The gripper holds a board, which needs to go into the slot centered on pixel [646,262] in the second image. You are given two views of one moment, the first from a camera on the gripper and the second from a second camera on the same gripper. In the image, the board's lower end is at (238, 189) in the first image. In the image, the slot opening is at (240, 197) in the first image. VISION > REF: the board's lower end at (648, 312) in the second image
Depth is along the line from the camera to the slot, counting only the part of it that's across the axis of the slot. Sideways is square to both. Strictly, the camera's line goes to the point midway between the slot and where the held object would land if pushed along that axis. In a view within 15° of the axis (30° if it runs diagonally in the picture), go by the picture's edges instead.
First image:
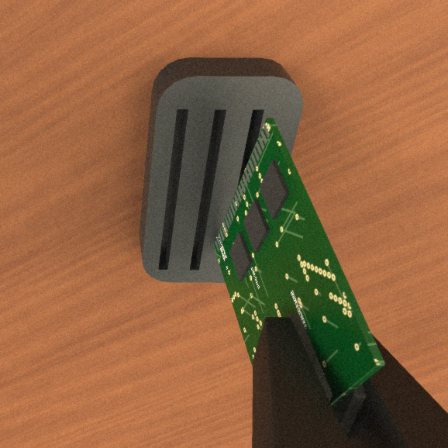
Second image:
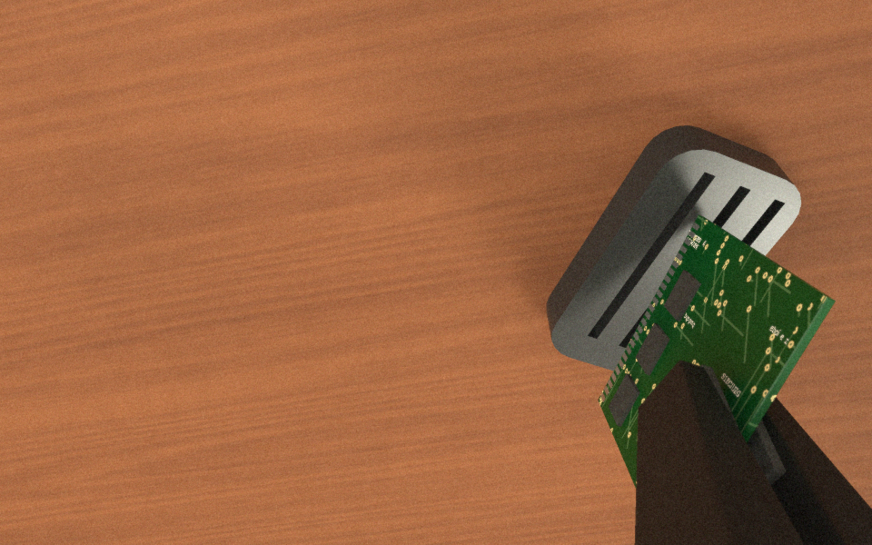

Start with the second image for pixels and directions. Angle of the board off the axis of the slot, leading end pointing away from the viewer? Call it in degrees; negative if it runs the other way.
18.8
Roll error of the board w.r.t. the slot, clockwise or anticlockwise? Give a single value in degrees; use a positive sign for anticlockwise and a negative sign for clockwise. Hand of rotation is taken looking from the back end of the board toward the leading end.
-0.7
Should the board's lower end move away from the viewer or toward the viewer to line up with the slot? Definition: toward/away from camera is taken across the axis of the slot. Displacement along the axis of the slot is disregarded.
toward
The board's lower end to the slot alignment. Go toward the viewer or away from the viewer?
toward
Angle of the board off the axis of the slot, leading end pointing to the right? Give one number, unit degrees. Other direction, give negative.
-7.6
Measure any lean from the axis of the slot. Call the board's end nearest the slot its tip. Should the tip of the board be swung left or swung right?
It should be swung right.
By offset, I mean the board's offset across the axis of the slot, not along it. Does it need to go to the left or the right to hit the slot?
right
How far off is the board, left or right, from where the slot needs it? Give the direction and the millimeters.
4 mm left
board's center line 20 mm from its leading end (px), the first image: (262, 253)
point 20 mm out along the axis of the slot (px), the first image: (257, 241)
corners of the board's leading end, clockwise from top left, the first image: (265, 119), (272, 119), (218, 243), (213, 243)
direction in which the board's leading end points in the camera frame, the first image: [-0.14, -0.81, 0.56]
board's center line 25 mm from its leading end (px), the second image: (680, 353)
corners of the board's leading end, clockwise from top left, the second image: (697, 217), (703, 219), (604, 399), (598, 397)
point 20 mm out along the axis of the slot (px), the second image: (666, 315)
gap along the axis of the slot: 8 mm
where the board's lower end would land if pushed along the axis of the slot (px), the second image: (641, 290)
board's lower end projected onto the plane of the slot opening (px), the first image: (232, 172)
